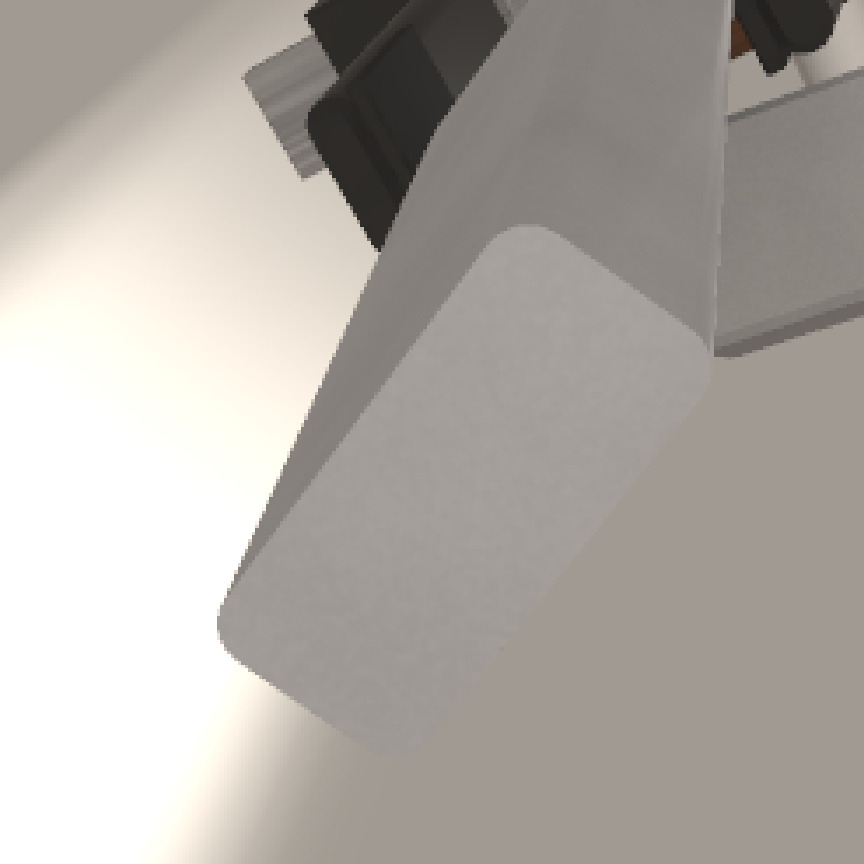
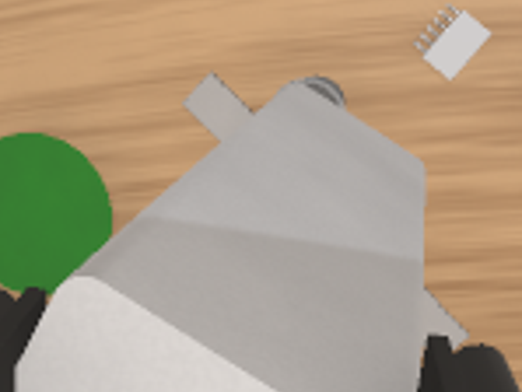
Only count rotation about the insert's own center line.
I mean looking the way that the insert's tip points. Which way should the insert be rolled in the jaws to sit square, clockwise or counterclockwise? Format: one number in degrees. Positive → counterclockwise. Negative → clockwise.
25

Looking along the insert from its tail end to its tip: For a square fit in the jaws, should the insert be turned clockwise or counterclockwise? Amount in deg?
Counterclockwise, 25 deg

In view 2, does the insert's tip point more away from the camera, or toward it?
Away

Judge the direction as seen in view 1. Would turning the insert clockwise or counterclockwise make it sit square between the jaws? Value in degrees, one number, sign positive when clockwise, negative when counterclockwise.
25

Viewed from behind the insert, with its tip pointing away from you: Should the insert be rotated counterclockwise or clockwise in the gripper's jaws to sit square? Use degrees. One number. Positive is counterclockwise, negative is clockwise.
25
